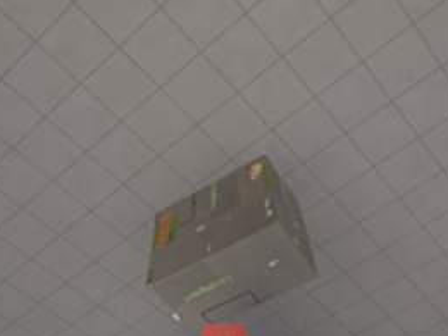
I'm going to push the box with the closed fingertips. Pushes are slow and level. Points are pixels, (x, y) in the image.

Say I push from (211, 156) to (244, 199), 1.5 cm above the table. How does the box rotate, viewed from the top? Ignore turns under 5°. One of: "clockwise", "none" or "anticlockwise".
clockwise
